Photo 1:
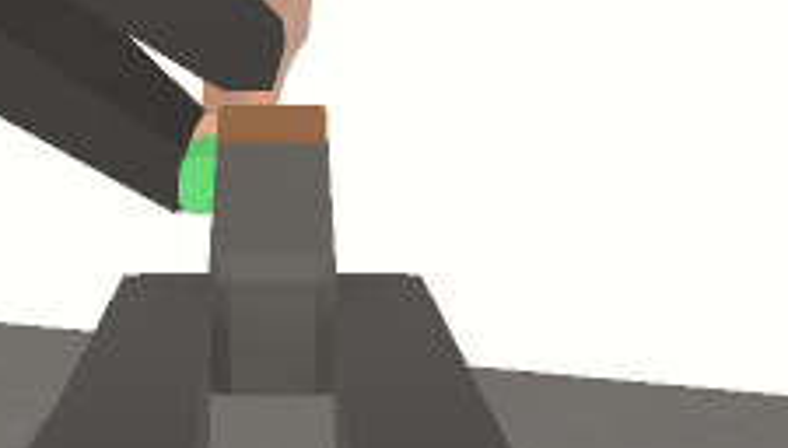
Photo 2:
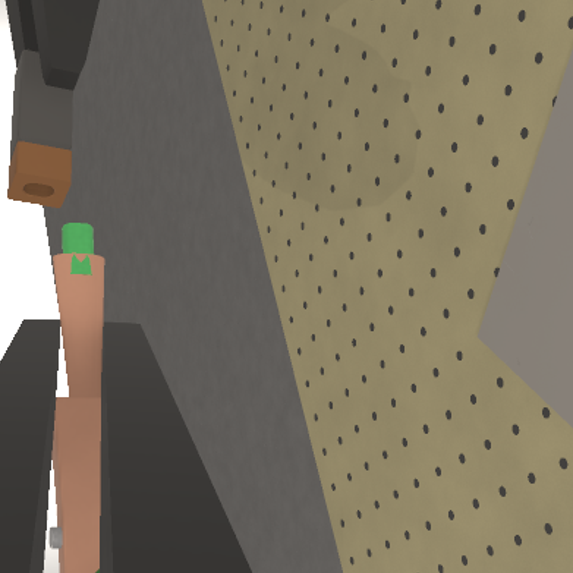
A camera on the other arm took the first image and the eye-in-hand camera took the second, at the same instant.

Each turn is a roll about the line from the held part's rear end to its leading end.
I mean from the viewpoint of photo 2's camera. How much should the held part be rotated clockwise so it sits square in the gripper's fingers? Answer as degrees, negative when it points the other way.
-9.7

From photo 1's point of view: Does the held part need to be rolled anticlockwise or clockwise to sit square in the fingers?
clockwise

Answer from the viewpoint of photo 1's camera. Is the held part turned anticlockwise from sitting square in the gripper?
yes

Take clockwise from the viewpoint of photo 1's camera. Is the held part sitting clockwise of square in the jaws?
no
